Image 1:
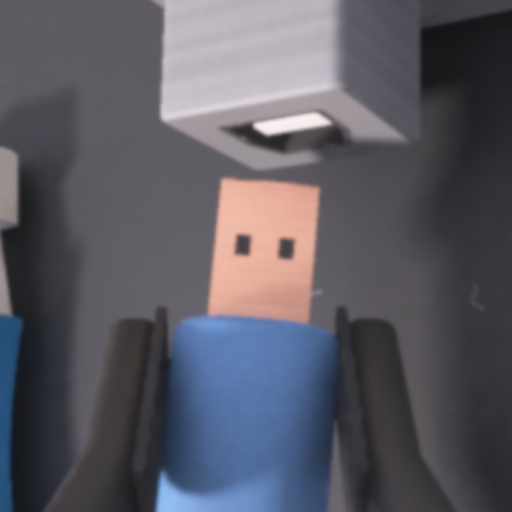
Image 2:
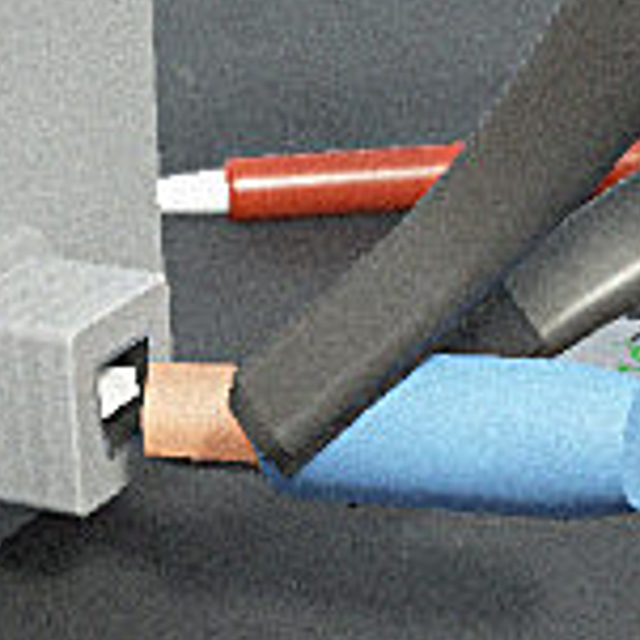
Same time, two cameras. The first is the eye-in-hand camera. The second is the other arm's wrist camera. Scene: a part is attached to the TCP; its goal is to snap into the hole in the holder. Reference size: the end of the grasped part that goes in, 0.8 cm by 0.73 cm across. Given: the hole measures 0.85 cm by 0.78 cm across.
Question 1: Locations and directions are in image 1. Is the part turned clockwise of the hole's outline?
Yes.
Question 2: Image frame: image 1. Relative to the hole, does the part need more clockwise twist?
No.
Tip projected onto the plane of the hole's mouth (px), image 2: x=113, y=407
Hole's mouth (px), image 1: x=293, y=134
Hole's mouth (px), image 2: x=126, y=395
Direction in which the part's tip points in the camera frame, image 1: [0.09, -0.97, 0.23]
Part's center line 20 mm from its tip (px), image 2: x=379, y=429
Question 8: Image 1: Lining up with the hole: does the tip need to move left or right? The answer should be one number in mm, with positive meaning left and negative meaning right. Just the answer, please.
-1.9
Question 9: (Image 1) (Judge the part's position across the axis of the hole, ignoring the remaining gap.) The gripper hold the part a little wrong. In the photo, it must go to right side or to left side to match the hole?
Right side
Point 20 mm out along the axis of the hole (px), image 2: x=336, y=432
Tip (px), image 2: x=165, y=416
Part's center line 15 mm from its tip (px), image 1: x=254, y=368
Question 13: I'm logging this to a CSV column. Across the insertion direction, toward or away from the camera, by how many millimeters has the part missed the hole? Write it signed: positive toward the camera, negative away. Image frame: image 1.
-1.3
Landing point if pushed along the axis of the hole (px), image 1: x=271, y=138
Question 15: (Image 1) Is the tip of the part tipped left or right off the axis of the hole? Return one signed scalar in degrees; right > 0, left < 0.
4
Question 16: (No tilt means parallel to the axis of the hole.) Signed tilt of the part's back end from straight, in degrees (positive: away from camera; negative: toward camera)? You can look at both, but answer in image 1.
-5°
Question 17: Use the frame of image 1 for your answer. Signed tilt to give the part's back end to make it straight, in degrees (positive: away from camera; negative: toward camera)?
+5°
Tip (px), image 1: x=270, y=196
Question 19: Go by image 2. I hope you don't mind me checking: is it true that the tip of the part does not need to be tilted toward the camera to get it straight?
No
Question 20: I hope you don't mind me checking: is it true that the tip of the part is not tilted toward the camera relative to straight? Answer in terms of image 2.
Yes
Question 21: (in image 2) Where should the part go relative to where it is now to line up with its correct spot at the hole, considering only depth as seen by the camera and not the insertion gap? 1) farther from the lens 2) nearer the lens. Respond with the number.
1
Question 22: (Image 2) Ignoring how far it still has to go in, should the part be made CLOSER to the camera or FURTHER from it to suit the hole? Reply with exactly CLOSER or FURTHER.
FURTHER
